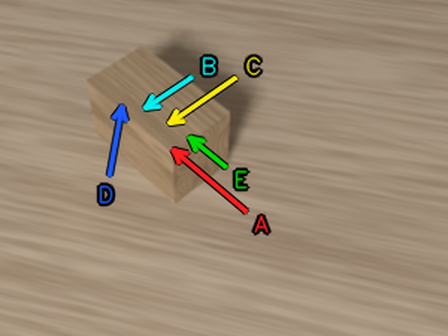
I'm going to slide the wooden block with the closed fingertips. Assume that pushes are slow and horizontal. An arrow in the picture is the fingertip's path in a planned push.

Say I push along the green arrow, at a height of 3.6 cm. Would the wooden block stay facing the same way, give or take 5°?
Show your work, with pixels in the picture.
The push goes from (225, 166) to (190, 137).
In the picture, it goes mostly left.
The center of mass is at (157, 123). Projected to the push's height, it's at (157, 109).
The push's line passes through the center of mass.
Pushing left, through the center of mass, slides it with almost no turn.
Answer: Yes.
